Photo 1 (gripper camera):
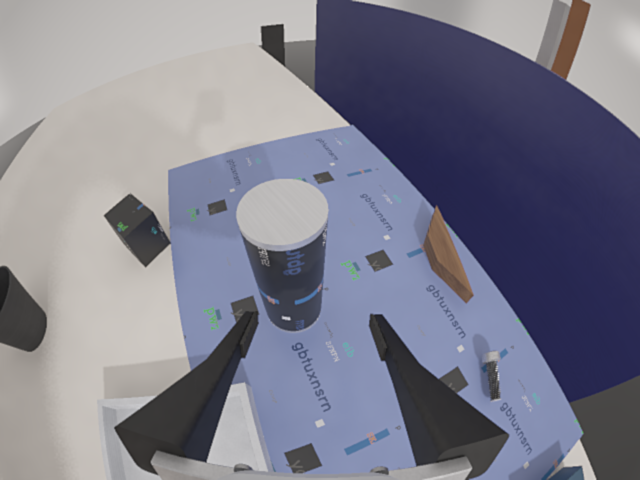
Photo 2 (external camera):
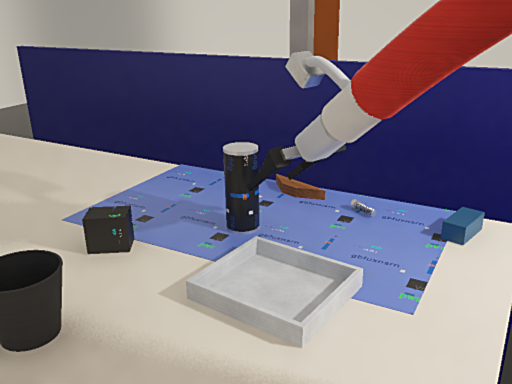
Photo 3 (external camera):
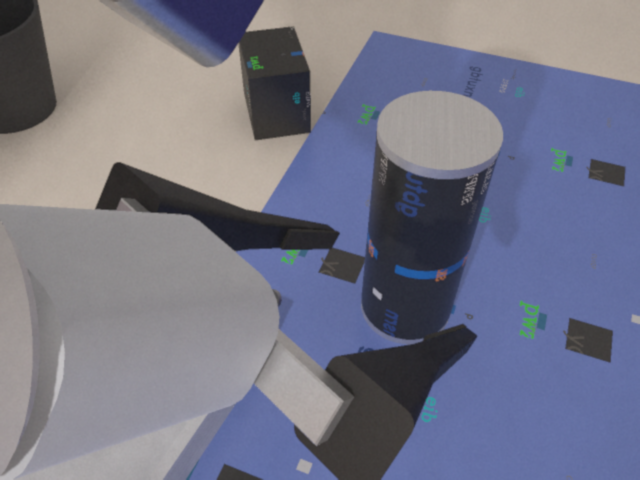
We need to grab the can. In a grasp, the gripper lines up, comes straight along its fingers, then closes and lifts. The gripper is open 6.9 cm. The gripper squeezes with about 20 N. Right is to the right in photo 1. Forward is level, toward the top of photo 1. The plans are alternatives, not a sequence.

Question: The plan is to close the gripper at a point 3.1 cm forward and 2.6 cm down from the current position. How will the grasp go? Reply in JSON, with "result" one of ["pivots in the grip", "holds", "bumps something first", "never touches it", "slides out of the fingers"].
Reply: {"result": "bumps something first"}

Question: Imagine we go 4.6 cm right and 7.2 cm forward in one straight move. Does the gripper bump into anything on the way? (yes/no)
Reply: yes

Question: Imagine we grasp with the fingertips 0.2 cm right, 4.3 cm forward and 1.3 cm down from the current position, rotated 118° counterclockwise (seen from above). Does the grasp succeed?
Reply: No.

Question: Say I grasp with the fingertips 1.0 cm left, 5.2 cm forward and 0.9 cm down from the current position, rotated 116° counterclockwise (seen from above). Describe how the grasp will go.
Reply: It's held firmly, and lifts cleanly.

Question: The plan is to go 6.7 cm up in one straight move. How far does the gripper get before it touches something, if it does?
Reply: All the way

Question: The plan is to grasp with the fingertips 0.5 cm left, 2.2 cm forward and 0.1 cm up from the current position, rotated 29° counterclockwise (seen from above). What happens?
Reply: It slips out as the fingers close.

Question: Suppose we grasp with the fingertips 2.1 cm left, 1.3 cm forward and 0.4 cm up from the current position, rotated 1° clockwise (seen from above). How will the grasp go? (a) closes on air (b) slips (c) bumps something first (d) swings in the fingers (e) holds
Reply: a

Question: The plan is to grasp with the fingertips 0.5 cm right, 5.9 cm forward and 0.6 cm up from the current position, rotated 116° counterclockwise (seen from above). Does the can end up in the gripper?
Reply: No.

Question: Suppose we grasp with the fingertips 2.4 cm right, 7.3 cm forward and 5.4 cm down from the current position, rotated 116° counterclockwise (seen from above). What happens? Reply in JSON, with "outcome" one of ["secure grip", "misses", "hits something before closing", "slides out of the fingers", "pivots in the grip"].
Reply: {"outcome": "misses"}

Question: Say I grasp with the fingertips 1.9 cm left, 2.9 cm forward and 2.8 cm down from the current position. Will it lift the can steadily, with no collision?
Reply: No

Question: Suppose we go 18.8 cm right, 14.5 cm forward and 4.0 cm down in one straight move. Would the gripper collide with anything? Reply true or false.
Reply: true

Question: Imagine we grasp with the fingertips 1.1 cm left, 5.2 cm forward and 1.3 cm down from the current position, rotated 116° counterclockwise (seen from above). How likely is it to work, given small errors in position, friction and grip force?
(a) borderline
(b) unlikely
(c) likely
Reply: a
